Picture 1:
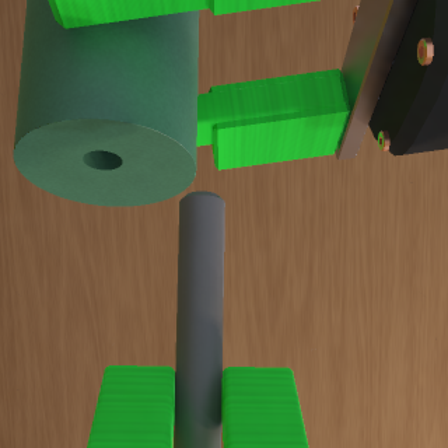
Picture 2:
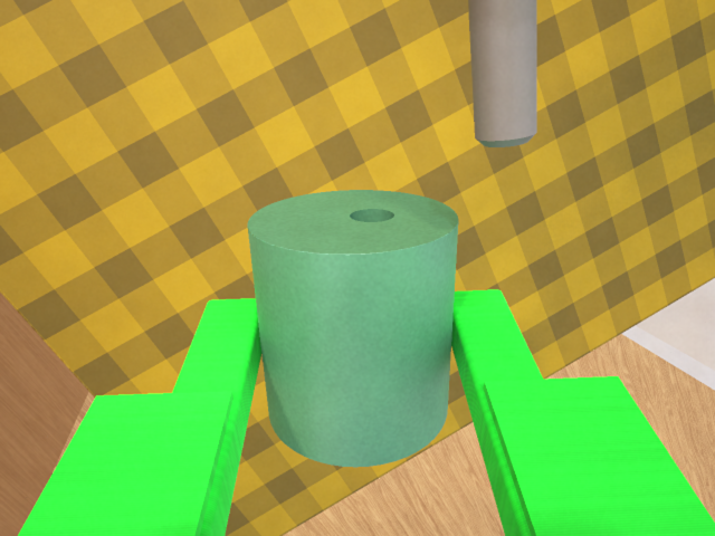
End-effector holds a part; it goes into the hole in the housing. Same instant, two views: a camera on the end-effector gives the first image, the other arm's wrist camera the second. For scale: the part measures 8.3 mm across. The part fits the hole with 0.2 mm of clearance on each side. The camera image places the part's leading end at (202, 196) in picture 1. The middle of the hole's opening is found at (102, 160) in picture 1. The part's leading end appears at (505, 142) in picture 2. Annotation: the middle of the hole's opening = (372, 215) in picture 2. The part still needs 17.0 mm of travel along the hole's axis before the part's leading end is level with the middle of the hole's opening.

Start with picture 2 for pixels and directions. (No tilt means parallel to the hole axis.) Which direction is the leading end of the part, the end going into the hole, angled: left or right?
right
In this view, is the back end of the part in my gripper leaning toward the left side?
Yes
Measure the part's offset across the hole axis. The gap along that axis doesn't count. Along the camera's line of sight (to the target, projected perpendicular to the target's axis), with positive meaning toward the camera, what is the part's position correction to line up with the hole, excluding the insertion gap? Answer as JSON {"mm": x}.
{"mm": -19.5}
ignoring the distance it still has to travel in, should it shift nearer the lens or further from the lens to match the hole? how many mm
further from the lens, 19.5 mm
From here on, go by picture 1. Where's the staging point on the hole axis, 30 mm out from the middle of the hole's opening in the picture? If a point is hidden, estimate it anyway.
(95, 293)
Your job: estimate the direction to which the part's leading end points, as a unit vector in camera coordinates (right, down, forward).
[0.02, -0.99, 0.11]
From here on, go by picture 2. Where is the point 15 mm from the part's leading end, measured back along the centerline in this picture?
(502, 25)
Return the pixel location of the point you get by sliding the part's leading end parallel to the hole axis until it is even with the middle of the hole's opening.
(495, 255)
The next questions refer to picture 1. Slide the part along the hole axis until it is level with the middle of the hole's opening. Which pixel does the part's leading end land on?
(203, 112)
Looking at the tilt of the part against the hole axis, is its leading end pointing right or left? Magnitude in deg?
Left, 0.4 degrees
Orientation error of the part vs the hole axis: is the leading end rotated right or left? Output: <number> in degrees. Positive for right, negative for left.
-0.4
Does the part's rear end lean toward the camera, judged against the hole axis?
No
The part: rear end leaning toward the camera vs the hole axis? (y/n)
No
